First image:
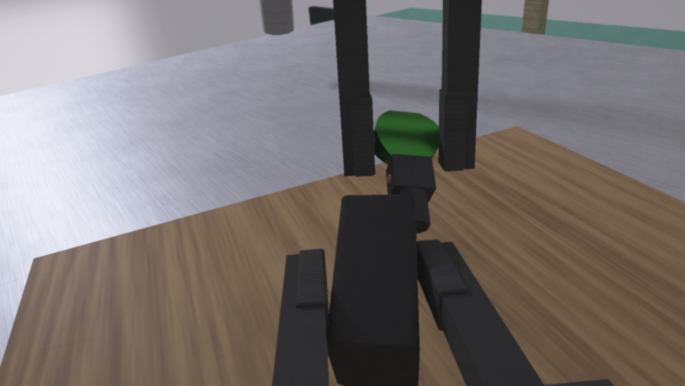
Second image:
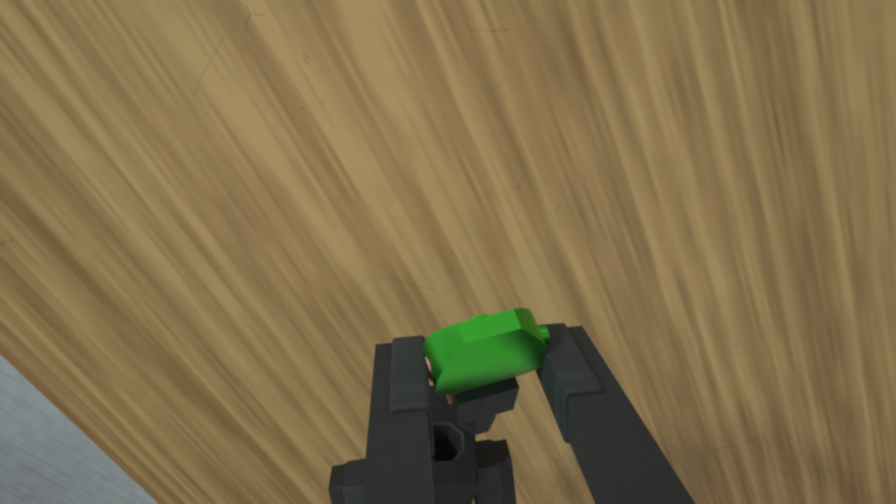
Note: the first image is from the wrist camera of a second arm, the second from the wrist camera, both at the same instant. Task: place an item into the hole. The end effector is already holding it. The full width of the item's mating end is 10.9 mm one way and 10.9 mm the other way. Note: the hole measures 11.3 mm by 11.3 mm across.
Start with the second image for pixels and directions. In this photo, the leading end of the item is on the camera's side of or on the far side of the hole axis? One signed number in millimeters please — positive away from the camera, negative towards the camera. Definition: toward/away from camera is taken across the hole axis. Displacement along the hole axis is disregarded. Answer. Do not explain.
9.7

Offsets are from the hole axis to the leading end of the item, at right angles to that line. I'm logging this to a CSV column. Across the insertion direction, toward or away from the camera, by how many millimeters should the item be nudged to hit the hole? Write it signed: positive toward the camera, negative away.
9.7

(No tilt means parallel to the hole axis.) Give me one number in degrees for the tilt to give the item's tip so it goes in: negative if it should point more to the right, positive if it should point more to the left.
+2°

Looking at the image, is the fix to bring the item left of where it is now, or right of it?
The fix is to bring it left.

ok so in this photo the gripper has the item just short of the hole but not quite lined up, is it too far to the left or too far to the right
too far to the right

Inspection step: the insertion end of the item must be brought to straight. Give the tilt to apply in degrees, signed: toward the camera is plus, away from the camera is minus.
9°

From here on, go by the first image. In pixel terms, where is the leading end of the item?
[415, 227]

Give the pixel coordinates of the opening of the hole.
[388, 217]

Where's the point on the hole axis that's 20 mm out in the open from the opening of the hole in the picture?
[388, 178]

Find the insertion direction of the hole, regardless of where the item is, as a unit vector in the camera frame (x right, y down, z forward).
[-0.08, 0.74, -0.66]

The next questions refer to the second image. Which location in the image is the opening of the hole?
[443, 441]

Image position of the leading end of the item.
[475, 417]

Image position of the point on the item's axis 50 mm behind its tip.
[487, 341]

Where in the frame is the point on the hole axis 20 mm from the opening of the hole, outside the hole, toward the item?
[449, 407]

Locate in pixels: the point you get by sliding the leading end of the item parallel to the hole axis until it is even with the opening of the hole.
[475, 418]

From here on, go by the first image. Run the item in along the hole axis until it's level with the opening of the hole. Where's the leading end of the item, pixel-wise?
[415, 229]
